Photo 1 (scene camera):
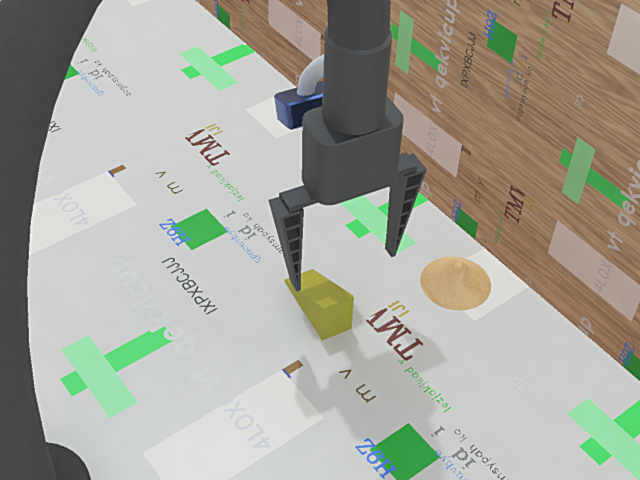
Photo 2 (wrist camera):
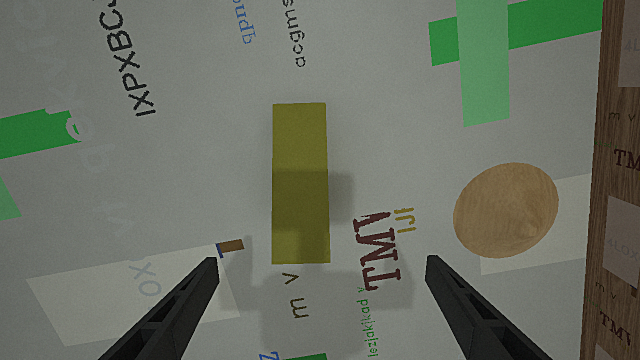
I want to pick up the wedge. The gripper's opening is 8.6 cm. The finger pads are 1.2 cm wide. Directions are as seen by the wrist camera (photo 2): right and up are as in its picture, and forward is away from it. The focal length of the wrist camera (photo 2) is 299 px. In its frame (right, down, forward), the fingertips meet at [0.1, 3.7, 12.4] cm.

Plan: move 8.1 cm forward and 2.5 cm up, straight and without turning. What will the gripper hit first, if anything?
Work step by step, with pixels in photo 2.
Path of the gripper's tip: [321, 268] to [321, 196]
Height above the table: 7.0 cm to -1.5 cm
After 7.0 cm, a finger hits the table at [389, 195].
Answer: The table
